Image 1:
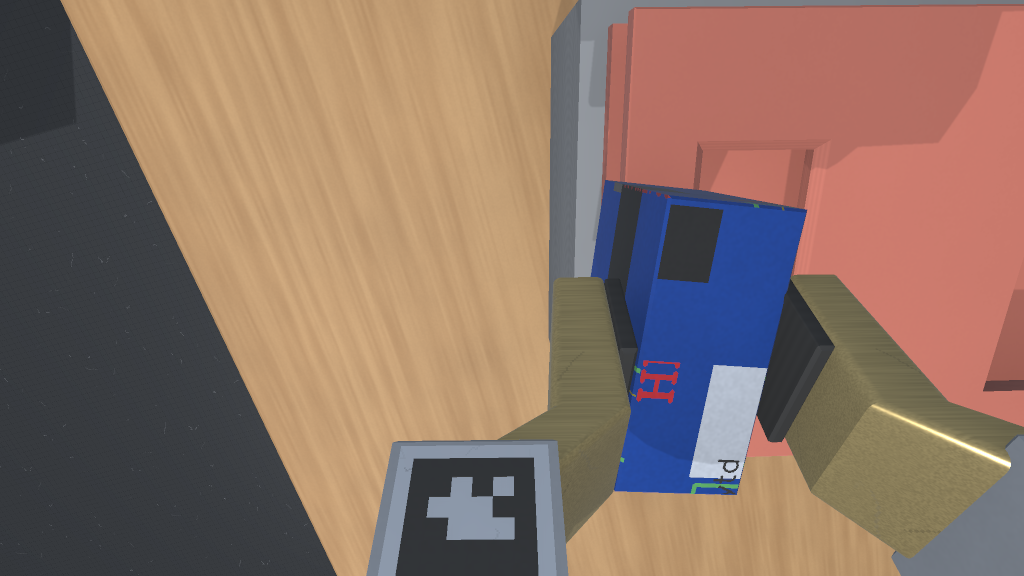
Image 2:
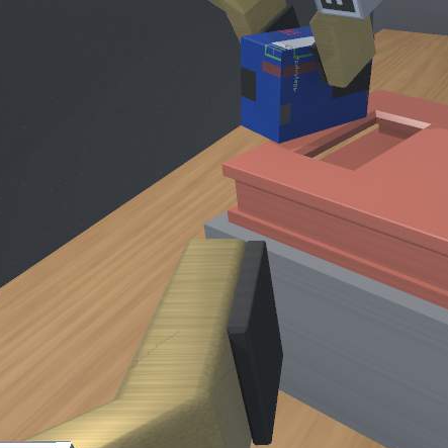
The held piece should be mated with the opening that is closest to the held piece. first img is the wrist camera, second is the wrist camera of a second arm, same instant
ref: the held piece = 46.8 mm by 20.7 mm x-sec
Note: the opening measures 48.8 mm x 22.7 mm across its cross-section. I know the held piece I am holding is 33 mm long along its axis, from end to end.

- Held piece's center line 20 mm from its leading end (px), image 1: [672, 330]
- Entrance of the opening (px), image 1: [747, 269]
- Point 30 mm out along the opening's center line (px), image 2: [366, 57]
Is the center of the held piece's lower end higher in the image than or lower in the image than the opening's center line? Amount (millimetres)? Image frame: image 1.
5.3 mm lower
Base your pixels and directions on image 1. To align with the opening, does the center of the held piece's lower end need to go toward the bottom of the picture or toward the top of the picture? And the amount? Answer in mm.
5.3 mm up
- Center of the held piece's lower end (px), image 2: [306, 121]
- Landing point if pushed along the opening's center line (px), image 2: [306, 127]
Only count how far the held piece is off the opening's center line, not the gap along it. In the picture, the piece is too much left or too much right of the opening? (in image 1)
Too much left
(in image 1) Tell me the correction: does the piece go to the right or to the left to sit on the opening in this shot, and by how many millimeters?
To the right, 24.2 millimeters
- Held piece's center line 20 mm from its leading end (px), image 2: [309, 70]
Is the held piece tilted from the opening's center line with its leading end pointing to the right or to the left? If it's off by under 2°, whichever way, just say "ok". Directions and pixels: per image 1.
Left
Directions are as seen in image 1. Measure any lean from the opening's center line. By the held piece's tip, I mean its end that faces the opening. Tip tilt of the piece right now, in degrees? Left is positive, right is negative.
+4°
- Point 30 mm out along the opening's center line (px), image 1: [835, 323]
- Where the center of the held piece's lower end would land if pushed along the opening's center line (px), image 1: [632, 294]
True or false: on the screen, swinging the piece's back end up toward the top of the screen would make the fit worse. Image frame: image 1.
True
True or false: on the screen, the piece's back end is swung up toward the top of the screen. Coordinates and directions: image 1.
True
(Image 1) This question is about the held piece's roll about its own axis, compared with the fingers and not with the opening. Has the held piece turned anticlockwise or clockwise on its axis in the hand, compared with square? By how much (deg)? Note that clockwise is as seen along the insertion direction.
7° clockwise
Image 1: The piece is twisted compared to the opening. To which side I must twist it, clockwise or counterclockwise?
Counterclockwise
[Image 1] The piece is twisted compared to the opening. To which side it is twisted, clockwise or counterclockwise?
Clockwise
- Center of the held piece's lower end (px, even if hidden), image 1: [635, 297]
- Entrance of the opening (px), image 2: [365, 137]
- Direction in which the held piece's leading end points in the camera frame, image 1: [-0.10, -0.26, 0.96]
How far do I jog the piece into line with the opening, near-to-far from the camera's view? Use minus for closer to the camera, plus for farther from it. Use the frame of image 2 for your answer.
-10.6 mm
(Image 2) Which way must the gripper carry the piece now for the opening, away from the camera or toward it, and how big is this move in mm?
Toward the camera, 10.6 mm.
